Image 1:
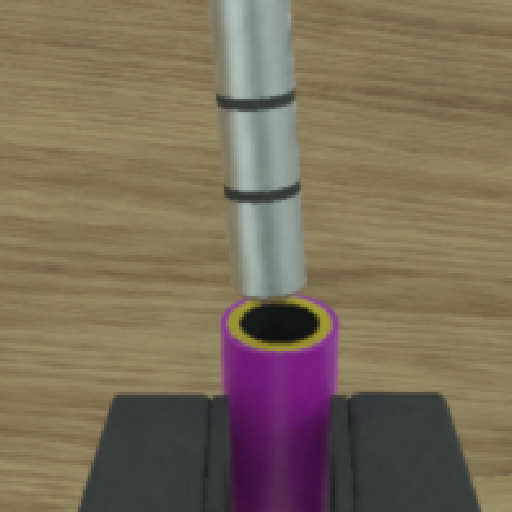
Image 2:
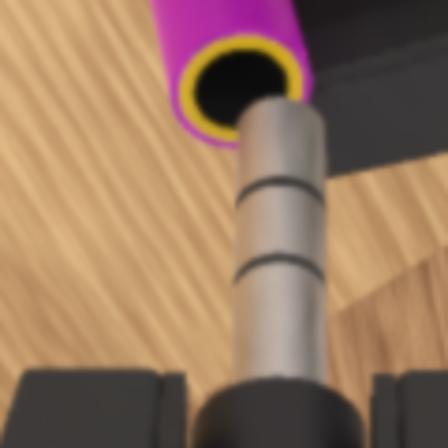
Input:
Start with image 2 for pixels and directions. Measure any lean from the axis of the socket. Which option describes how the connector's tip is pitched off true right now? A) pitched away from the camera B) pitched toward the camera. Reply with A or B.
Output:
B
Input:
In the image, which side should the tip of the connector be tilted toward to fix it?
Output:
Left
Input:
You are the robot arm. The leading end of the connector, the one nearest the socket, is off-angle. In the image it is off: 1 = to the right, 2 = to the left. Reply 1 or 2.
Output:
1
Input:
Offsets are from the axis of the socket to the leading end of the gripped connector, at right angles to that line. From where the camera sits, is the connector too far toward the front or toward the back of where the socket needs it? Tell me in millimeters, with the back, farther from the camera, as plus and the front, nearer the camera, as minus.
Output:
+0.7 mm
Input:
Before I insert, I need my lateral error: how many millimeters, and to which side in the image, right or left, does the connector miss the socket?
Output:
2.2 mm, right
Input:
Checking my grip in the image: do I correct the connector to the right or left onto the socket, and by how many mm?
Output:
Left, 2.2 mm
